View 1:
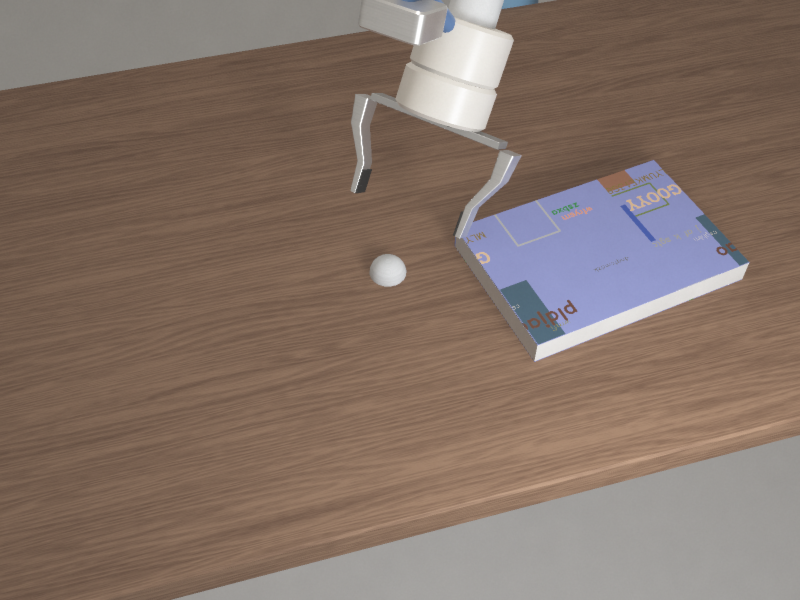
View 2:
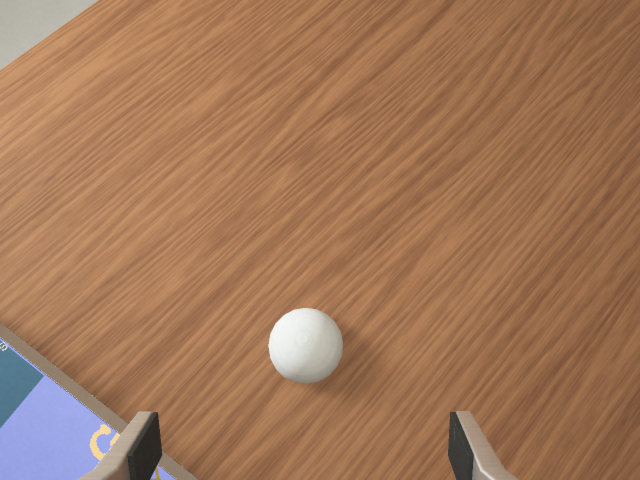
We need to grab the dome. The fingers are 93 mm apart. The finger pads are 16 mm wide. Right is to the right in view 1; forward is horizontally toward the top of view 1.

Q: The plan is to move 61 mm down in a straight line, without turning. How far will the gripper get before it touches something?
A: About 18 mm
